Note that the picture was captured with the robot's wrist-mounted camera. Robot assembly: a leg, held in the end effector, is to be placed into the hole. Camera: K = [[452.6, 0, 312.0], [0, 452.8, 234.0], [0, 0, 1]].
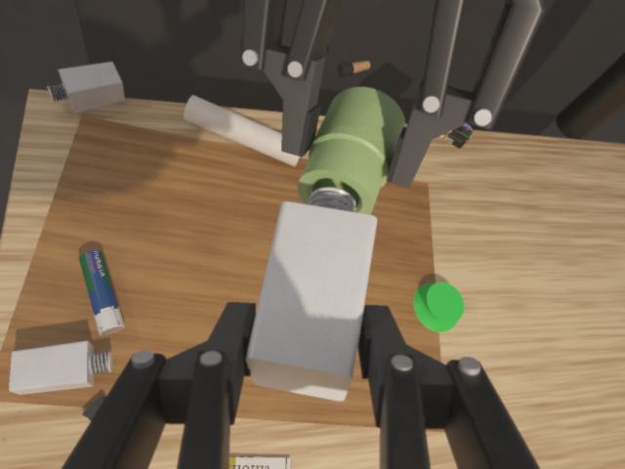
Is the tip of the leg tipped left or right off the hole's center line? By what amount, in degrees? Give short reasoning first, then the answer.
Tip at (332, 201)
50 mm back along its center line: (305, 344)
If it were straight, that would be at (277, 336)
The difference has a component of 29.2 px right
At about 3.63 px/mm, that's 29.2 / 3.63 = 8.0 mm
Its tail end leans asin(8.0 / 50) = 9° that way, so its tip points left
Final answer: Left, 9°
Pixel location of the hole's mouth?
(334, 198)
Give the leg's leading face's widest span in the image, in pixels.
43 px
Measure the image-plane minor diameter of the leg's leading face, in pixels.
26 px
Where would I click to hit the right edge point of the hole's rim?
(357, 207)
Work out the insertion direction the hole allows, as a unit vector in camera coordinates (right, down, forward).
[0.33, -0.79, 0.52]
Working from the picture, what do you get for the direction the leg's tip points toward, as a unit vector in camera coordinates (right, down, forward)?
[0.17, -0.83, 0.53]
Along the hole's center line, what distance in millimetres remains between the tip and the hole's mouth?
1.3 mm
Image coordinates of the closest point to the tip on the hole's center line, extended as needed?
(333, 201)
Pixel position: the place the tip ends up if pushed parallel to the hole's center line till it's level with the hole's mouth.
(333, 198)
